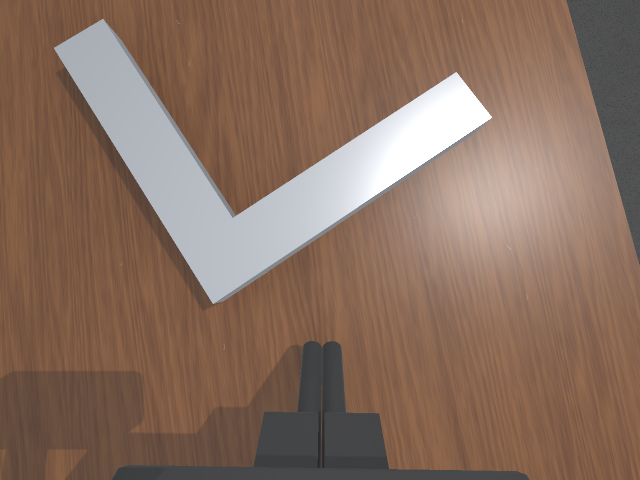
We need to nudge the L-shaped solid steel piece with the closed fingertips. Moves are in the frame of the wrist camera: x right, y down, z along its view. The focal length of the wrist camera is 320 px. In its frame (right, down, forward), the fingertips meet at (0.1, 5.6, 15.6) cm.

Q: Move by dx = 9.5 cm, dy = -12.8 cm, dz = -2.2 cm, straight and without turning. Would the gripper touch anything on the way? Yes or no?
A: No
